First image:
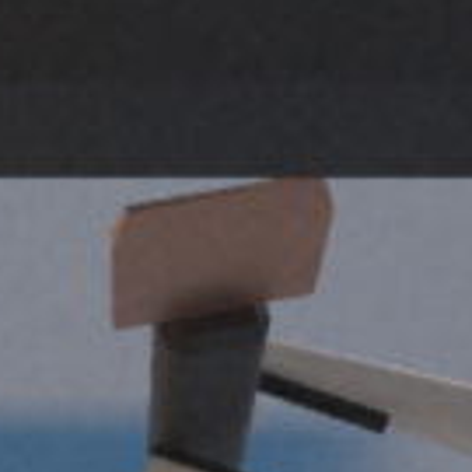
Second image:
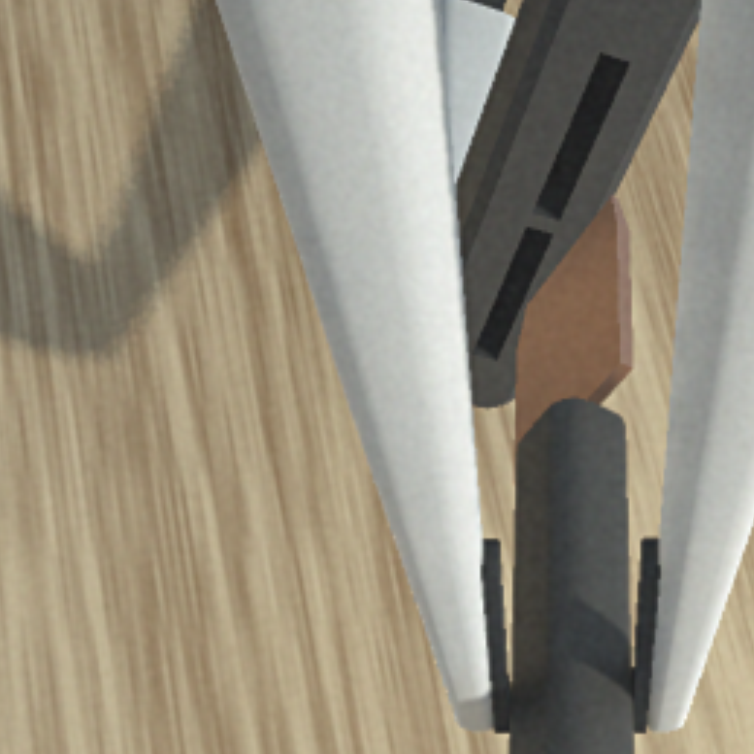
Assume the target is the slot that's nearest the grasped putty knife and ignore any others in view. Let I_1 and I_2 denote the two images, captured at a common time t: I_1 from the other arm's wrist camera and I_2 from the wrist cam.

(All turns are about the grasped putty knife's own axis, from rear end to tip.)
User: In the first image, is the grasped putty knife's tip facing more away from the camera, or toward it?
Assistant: Toward

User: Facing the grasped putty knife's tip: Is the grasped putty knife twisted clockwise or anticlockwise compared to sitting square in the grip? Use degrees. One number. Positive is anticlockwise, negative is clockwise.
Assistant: 31.6

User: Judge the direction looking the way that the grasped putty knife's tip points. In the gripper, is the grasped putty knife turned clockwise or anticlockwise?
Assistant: Clockwise

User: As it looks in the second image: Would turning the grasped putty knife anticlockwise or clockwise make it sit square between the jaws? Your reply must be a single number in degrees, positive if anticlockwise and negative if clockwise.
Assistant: 31.6
